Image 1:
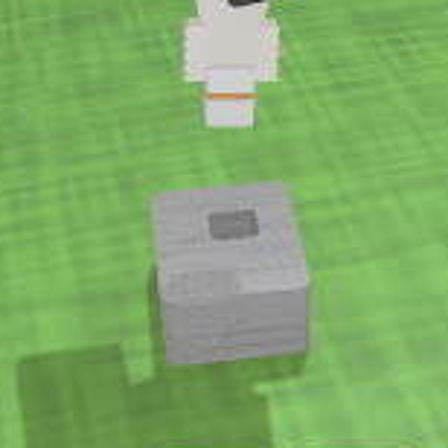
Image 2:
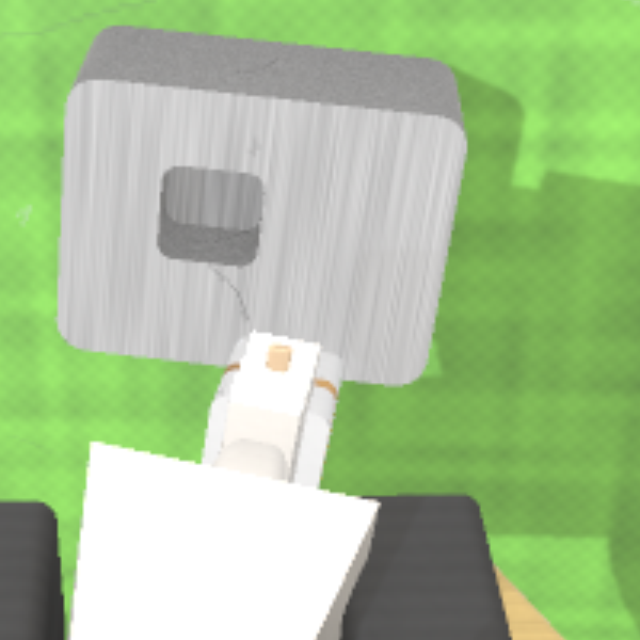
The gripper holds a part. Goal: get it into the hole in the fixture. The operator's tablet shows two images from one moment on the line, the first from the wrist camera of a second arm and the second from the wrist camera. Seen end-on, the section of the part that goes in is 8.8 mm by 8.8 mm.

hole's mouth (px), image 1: (233, 224)
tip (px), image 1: (228, 117)
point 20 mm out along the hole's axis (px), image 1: (228, 142)
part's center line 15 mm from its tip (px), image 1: (230, 42)
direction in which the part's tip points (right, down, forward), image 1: [-0.05, 0.81, 0.59]
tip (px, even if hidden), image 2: (282, 392)
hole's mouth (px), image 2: (210, 217)
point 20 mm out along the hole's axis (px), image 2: (192, 314)
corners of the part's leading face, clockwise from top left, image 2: (239, 335), (343, 356), (325, 447), (224, 426)
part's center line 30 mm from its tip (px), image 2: (220, 594)
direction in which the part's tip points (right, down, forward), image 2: [0.18, -0.42, 0.89]
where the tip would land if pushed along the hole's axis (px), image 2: (294, 230)
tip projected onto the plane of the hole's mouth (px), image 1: (235, 248)
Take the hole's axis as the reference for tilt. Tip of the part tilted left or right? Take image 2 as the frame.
Right
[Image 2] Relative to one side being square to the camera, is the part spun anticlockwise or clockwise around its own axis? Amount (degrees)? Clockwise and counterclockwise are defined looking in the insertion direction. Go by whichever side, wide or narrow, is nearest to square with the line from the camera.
anticlockwise, 6 degrees
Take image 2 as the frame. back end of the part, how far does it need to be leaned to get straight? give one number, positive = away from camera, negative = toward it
+5°
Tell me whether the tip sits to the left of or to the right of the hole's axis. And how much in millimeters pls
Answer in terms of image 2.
right, 8.3 mm
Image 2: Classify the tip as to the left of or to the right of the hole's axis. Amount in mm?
right, 8.3 mm
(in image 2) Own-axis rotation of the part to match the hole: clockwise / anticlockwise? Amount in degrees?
anticlockwise, 2 degrees
